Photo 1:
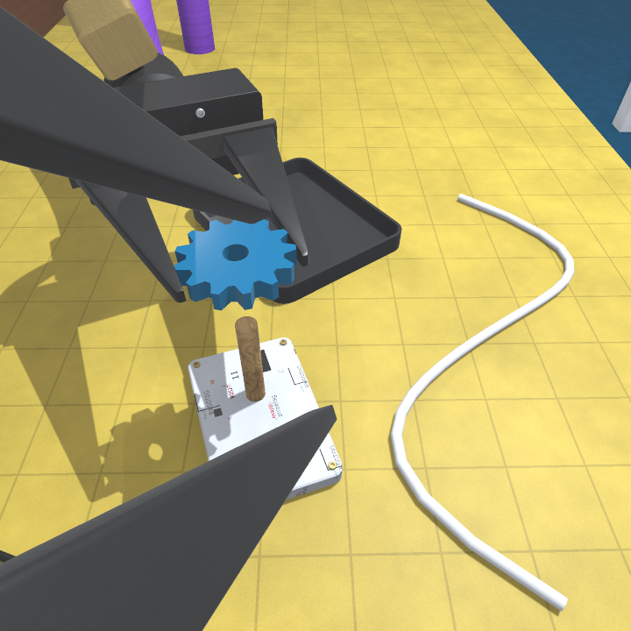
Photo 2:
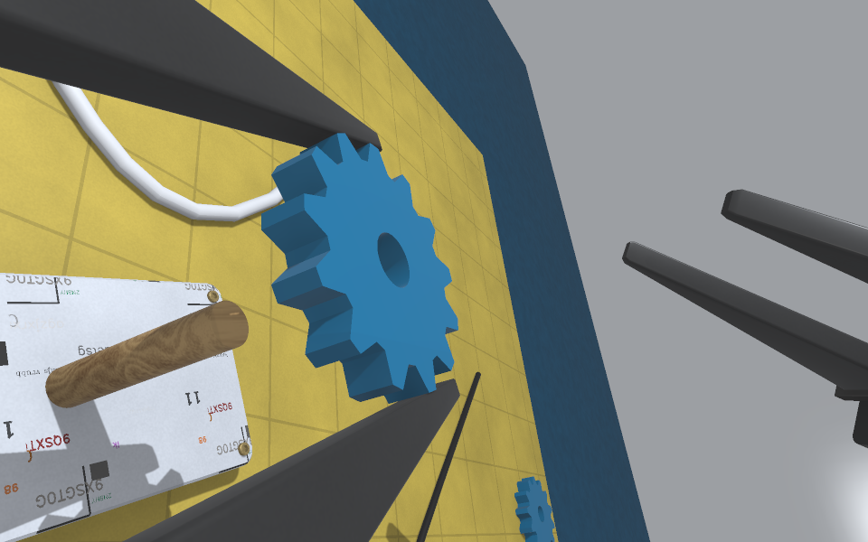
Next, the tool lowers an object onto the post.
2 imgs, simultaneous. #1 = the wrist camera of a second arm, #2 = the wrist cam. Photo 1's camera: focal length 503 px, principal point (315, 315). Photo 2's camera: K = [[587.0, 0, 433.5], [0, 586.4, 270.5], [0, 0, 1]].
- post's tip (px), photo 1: (246, 324)
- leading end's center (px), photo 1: (237, 268)
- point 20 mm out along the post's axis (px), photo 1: (242, 295)
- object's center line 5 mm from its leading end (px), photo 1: (236, 260)
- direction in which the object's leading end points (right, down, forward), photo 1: [-0.01, 0.69, 0.73]
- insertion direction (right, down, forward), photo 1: [-0.01, 0.69, 0.73]
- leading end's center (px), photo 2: (355, 274)
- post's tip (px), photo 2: (230, 323)
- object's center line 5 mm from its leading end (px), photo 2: (376, 266)
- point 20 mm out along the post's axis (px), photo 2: (297, 297)
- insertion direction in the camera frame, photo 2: [-0.86, 0.32, 0.39]
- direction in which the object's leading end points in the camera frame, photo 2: [-0.86, 0.32, 0.39]
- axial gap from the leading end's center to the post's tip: 36.4 mm
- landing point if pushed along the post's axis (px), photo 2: (226, 324)
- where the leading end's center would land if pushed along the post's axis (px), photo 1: (245, 322)
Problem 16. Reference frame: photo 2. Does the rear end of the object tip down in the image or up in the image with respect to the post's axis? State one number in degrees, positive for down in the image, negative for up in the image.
0.0
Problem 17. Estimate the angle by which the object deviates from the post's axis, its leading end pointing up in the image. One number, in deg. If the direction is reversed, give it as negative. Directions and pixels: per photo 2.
0.0
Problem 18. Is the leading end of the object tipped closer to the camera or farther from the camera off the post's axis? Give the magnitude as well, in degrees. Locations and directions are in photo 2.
0.0 degrees
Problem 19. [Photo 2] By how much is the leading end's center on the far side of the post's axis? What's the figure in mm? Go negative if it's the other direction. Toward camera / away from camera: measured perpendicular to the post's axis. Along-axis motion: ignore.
-1.1
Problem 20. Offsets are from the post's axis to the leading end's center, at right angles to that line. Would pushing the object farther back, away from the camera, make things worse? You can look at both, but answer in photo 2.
No
